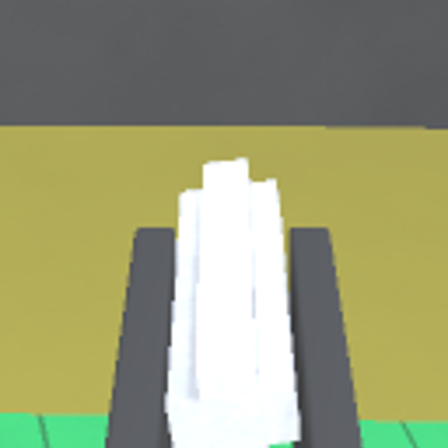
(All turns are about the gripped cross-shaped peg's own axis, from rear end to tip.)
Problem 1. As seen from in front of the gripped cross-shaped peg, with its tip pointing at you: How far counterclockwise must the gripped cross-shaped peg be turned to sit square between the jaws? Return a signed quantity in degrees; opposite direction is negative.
8

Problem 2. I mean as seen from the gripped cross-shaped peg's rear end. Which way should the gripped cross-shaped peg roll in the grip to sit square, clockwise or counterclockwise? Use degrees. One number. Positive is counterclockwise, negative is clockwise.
-8

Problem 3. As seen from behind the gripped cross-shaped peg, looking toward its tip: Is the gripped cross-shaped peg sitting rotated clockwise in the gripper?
no

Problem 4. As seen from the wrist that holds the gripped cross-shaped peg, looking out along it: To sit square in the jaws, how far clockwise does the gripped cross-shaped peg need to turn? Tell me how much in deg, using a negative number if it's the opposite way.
8
